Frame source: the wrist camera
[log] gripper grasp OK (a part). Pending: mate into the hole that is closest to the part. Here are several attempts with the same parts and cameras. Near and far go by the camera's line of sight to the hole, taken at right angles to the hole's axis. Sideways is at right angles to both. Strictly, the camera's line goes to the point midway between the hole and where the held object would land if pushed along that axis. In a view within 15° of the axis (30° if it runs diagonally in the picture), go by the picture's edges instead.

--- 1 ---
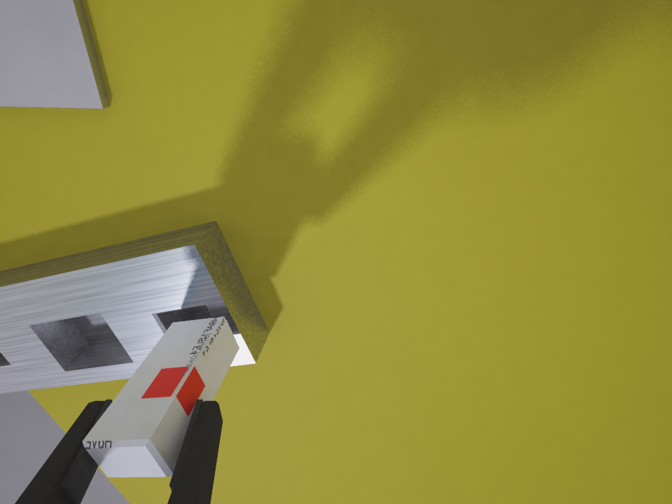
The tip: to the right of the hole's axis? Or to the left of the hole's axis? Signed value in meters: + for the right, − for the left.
0.0067

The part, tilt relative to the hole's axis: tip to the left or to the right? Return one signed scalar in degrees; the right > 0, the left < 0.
0

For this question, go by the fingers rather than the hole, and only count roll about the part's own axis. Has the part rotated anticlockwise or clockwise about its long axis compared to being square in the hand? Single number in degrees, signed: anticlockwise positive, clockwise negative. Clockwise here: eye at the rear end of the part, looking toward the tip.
15

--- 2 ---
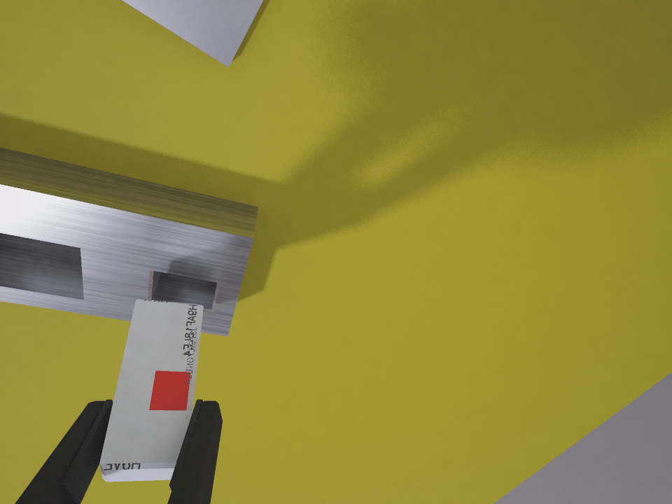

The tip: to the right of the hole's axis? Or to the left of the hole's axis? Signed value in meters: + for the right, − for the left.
-0.0025

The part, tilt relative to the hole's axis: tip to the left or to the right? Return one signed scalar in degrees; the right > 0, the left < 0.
-7

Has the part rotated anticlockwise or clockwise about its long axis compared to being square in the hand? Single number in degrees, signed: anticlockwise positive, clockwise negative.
-19

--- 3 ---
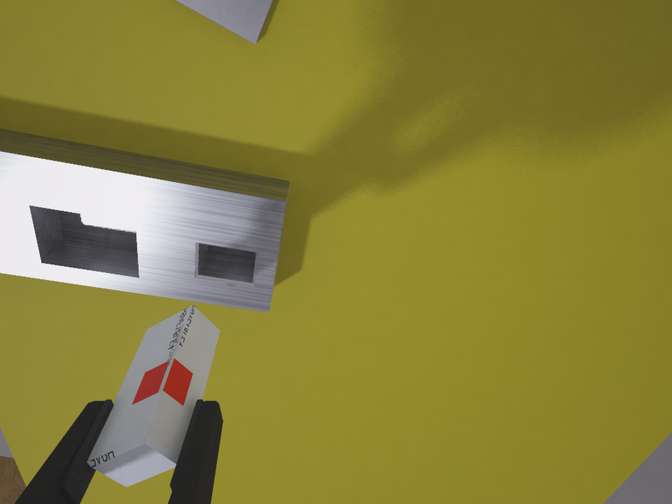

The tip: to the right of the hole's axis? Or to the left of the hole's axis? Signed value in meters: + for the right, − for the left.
-0.0055

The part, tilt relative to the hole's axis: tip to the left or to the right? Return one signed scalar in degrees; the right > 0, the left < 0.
-2

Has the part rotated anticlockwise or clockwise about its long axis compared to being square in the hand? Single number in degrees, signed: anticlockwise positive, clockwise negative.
31

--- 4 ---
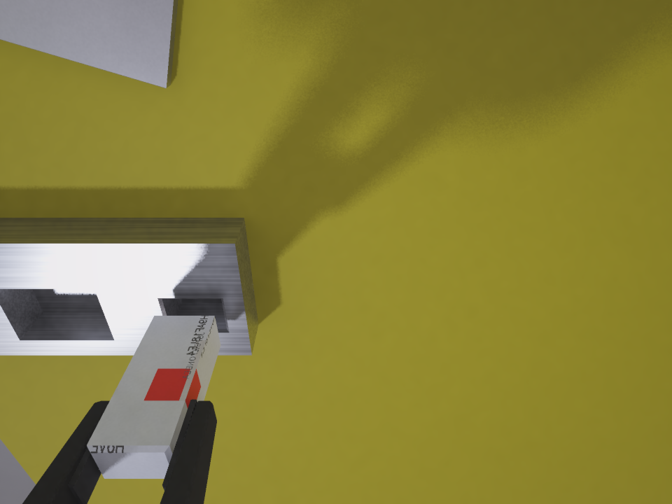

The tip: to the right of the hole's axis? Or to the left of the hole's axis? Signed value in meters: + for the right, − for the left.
0.0000

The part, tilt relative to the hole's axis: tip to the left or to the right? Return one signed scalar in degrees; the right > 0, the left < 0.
0

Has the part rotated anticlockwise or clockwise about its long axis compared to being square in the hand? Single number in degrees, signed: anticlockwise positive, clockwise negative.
0

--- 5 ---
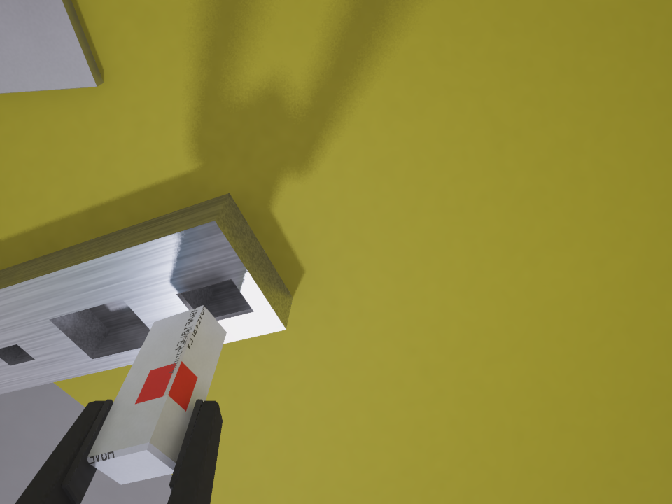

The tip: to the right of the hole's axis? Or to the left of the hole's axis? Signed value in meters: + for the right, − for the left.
-0.0045

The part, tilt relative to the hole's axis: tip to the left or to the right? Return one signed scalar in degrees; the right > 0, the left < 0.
-2

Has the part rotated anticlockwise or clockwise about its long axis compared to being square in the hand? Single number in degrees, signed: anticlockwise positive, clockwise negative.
24

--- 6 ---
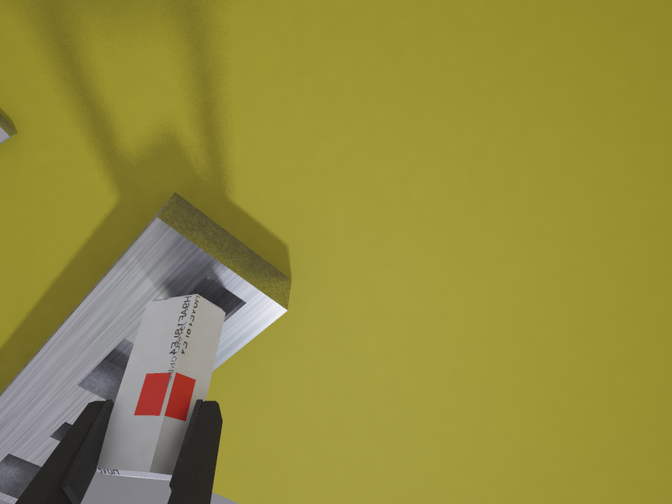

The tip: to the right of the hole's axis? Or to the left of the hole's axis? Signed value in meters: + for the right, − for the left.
-0.0060

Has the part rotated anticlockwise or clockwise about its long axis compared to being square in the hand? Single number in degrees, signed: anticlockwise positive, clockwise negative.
25

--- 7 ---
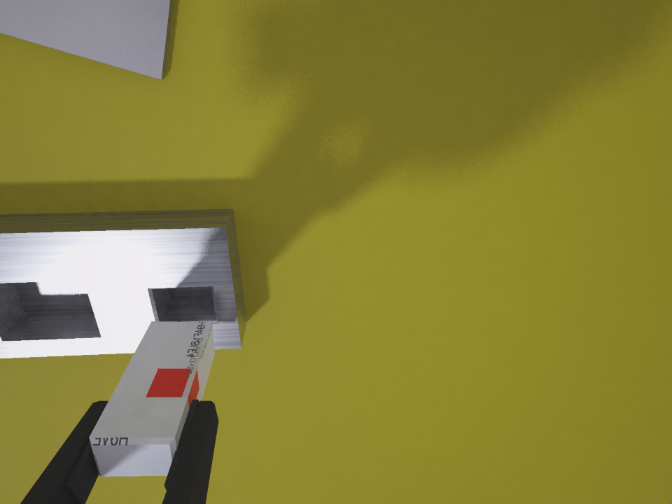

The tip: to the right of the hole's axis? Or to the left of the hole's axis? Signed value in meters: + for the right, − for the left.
0.0042

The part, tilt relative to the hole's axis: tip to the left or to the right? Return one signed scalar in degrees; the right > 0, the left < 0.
0

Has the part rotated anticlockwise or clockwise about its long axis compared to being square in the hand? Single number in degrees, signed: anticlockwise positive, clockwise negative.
-4

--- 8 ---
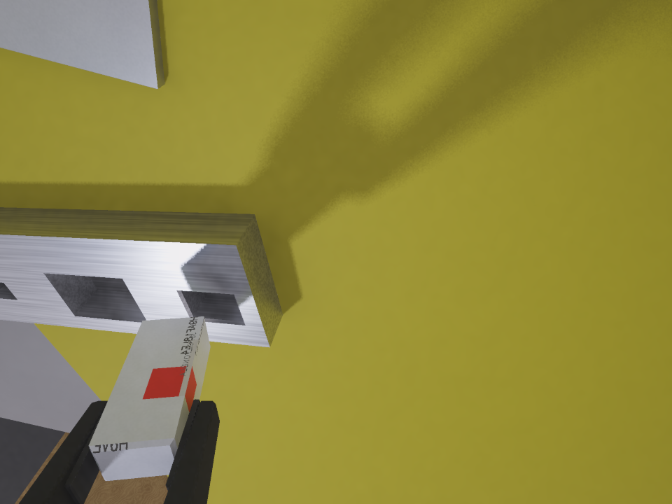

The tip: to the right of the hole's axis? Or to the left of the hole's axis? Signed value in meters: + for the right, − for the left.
-0.0059

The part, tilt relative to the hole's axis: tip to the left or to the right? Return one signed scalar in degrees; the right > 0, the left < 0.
-10

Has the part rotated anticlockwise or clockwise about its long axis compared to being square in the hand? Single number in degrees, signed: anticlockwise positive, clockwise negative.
0
